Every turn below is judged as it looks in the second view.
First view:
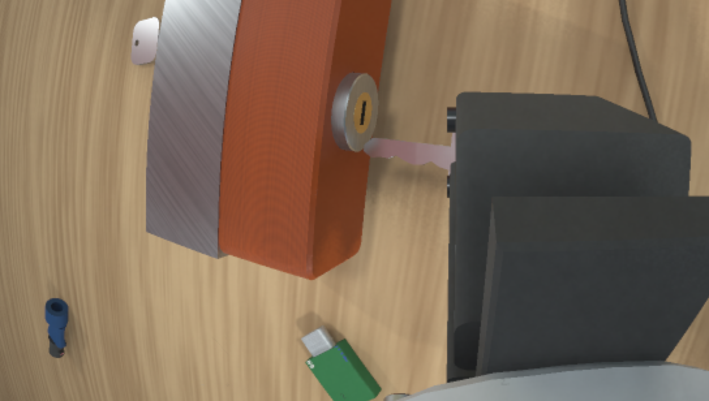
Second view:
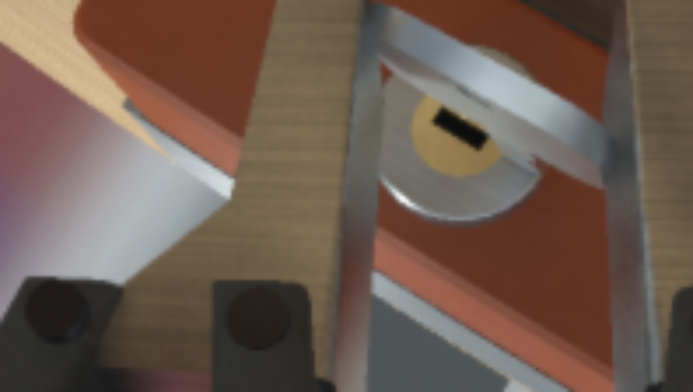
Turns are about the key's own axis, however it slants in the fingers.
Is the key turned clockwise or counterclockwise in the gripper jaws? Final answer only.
Clockwise
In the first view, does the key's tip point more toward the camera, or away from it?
Away
